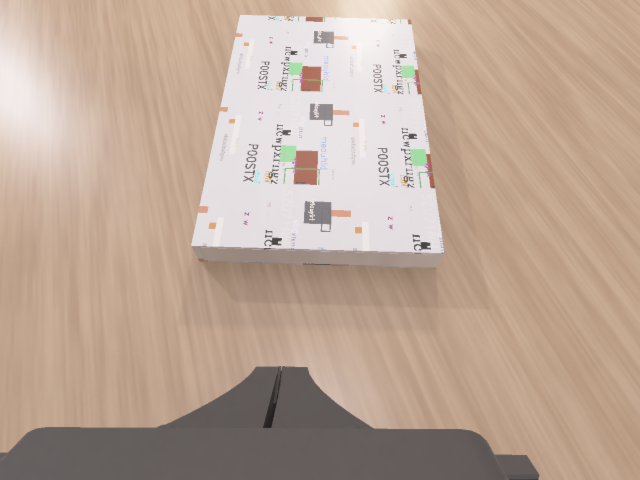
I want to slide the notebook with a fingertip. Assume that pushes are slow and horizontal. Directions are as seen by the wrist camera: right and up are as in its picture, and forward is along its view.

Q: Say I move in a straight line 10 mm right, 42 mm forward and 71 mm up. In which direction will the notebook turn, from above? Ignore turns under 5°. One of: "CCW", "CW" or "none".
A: none

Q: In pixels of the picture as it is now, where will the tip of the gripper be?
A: (315, 167)
